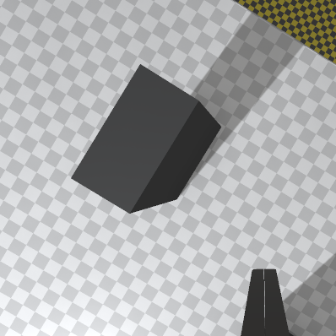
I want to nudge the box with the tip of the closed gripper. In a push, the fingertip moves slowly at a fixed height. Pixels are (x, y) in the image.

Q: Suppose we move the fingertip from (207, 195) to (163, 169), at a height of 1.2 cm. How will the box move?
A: It slides, and turns clockwise by about 30° (seen from above).
